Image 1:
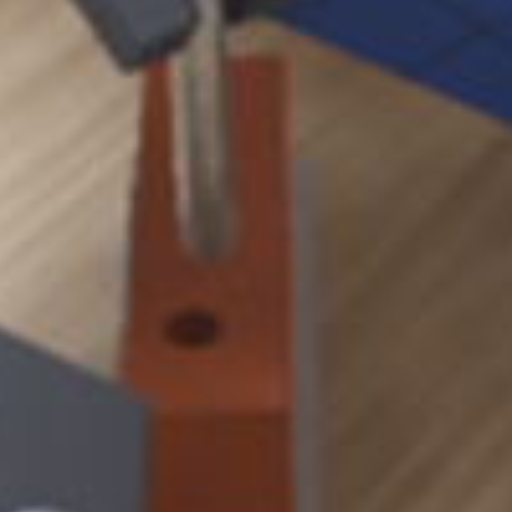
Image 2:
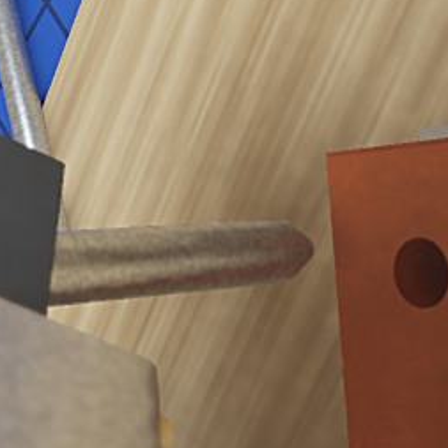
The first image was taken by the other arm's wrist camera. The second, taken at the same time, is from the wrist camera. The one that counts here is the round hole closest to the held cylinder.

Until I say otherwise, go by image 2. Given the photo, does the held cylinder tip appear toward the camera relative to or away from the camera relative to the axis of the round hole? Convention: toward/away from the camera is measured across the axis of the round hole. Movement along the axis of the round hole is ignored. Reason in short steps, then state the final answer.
Image 2: tip at [305, 248], round hole at [421, 272]
Image 1: tip at [208, 262], round hole at [193, 328]
Let g be the gap along the axis, d the offset away from image 2's camera, and s the offset downward in image 2
s ≈ -3.8 mm
In image 2 it looks 12.0 mm out along the axis: 0.62 g + 0.79 d + 0.02 s = 12.0
In image 1 it looks 2.6 mm across the axis (right is positive): 1.0 d + 0.03 s = 2.6
Solving: g = 16.0 mm, d = 2.7 mm
Answer: away
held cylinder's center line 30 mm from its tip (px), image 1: [199, 83]
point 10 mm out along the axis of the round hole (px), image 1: [189, 276]
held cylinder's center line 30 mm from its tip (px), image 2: [84, 266]
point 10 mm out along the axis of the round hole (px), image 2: [364, 278]
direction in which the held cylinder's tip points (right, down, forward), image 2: [0.72, 0.06, 0.69]
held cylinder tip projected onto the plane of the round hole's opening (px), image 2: [398, 241]
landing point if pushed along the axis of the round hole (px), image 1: [213, 347]
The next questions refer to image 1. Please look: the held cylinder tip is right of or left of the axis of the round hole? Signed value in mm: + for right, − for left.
2.7
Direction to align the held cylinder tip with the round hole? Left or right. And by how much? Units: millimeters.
left, 2.7 mm
